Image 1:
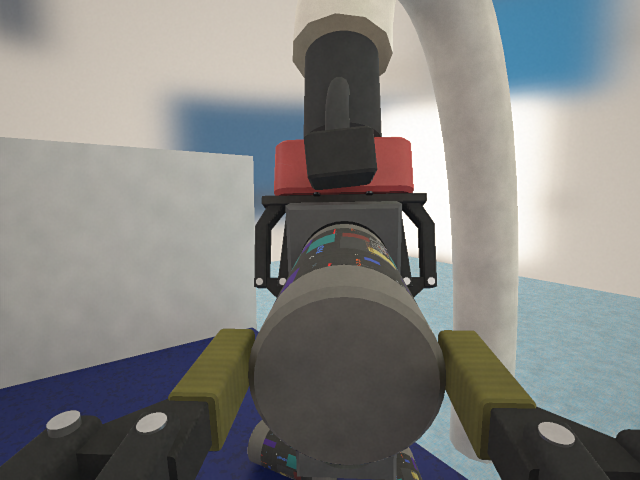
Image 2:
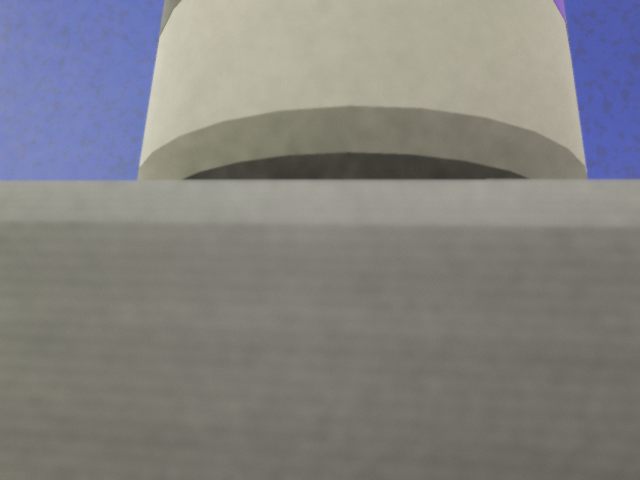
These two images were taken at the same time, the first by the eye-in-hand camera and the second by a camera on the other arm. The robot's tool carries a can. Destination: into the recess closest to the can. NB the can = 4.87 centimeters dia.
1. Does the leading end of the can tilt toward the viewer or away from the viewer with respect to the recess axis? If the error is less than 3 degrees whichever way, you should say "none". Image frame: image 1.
none
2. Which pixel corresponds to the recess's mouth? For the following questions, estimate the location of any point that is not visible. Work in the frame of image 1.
[344, 265]
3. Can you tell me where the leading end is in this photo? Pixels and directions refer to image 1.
[344, 268]
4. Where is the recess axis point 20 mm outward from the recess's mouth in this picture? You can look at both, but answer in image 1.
[344, 275]
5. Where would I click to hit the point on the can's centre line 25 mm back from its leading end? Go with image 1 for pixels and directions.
[344, 282]
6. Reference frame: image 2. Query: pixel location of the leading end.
[349, 233]
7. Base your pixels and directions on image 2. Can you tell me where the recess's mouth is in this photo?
[348, 276]
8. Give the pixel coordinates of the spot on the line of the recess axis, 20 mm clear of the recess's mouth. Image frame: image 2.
[350, 129]
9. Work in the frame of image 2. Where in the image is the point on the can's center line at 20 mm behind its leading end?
[351, 94]
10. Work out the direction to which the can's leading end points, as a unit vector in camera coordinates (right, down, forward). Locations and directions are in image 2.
[-0.03, 0.98, -0.21]
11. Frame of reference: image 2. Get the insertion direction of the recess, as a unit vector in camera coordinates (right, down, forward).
[-0.03, 0.98, -0.21]
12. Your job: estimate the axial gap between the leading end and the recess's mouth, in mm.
5
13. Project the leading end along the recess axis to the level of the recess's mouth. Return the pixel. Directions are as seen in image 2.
[348, 276]
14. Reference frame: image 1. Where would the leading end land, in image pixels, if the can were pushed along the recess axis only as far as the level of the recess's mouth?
[344, 265]
